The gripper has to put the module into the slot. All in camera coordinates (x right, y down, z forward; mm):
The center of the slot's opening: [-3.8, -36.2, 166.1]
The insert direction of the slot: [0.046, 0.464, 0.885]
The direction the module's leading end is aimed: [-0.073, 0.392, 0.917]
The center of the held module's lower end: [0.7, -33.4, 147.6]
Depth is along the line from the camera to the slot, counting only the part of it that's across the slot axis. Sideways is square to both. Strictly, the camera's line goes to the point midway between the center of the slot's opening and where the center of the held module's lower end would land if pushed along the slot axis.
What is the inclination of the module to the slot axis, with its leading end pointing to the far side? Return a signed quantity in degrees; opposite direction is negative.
5

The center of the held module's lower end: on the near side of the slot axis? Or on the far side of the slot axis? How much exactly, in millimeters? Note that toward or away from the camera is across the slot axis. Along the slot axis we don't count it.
near side, 11.4 mm

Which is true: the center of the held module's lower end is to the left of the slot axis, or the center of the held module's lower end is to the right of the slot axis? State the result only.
right

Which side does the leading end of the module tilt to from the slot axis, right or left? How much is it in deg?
left, 7°
